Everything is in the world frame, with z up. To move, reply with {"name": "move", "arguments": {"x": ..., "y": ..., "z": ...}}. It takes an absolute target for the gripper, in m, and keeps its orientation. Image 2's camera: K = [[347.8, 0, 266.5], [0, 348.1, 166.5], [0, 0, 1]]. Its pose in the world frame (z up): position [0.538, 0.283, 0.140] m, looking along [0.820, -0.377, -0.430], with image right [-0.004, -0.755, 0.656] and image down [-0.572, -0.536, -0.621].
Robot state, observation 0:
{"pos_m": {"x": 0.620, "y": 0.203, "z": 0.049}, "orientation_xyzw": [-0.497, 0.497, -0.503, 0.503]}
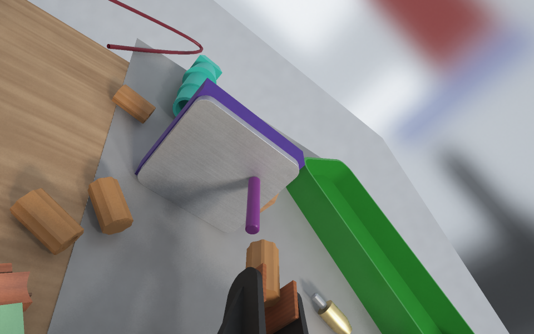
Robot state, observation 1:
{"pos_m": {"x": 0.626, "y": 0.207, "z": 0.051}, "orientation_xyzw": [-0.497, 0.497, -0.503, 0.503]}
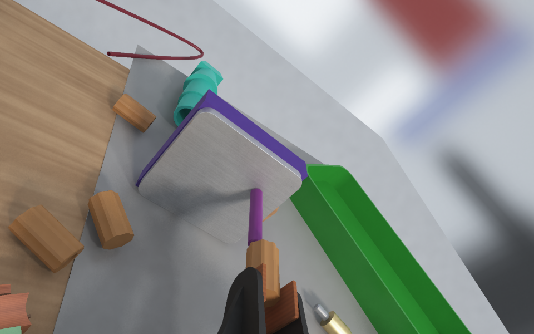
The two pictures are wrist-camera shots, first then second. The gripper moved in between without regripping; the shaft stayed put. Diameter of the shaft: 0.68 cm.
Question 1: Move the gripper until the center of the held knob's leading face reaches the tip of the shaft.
{"name": "move", "arguments": {"x": 0.633, "y": 0.207, "z": 0.045}}
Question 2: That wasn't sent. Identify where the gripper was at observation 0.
{"x": 0.620, "y": 0.203, "z": 0.049}
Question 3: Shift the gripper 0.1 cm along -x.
{"name": "move", "arguments": {"x": 0.625, "y": 0.207, "z": 0.051}}
